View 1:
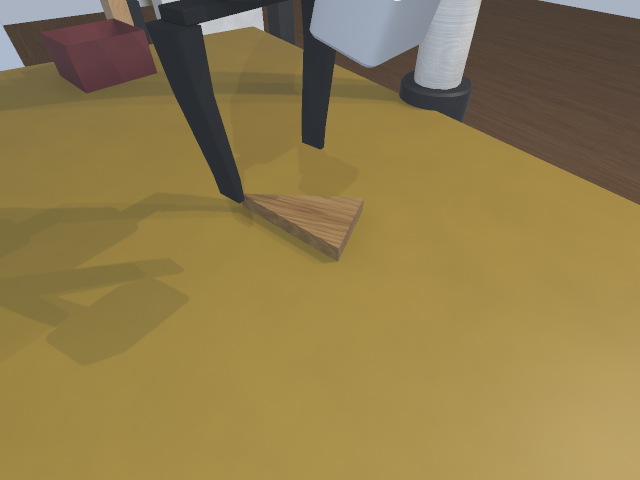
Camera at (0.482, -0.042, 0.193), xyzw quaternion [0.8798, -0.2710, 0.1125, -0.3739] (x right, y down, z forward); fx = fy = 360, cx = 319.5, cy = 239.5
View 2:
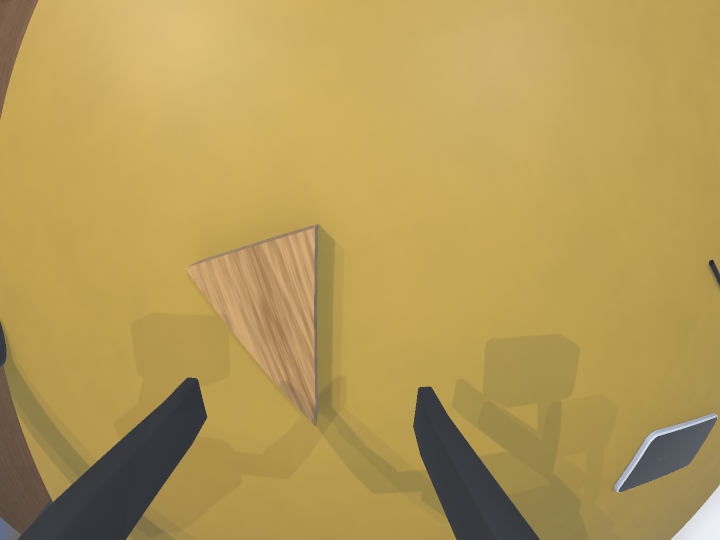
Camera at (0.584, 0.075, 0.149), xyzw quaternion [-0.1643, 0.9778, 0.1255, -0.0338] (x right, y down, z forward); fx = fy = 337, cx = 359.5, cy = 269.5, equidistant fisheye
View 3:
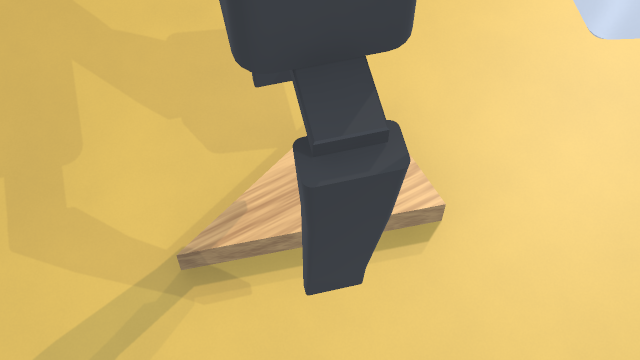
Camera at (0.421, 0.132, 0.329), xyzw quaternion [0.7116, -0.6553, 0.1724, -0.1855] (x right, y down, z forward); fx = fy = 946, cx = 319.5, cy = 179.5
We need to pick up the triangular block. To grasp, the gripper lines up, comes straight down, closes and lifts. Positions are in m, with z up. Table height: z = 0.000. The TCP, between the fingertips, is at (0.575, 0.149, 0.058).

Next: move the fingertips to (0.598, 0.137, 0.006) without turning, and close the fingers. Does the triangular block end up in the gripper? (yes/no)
yes

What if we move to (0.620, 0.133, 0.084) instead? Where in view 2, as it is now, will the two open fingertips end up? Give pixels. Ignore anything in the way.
(56, 349) and (284, 379)

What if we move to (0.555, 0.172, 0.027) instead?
(261, 410) and (422, 412)

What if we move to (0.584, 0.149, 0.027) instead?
(210, 351) and (383, 358)

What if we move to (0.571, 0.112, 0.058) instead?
(228, 313) and (473, 316)

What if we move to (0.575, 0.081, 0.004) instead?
(279, 201) and (449, 205)

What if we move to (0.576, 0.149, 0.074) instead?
(182, 426) and (421, 439)

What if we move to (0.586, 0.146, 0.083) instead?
(144, 423) and (398, 445)
